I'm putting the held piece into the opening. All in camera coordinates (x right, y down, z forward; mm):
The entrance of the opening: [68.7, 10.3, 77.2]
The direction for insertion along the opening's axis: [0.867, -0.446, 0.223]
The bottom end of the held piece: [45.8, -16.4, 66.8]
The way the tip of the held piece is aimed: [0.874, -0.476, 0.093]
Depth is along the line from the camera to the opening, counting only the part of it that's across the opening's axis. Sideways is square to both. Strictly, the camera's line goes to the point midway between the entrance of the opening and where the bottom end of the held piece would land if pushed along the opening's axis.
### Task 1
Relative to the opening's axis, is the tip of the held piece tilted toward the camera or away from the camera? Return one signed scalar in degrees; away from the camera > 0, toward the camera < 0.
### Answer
-8
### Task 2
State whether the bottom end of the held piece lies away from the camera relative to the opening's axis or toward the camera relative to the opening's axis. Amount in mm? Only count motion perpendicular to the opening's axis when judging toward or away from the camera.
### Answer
toward, 20.4 mm
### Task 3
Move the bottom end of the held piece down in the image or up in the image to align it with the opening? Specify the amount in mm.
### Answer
down, 28.7 mm
